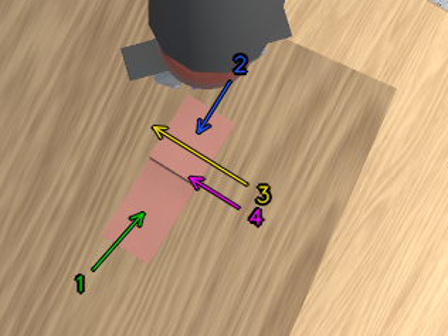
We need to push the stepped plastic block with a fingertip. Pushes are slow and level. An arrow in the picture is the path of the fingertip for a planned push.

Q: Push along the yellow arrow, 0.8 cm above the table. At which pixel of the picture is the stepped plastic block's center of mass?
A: (175, 168)

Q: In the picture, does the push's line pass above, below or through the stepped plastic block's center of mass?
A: Above it

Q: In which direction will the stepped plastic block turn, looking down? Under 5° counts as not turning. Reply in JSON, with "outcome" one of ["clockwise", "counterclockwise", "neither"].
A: {"outcome": "counterclockwise"}
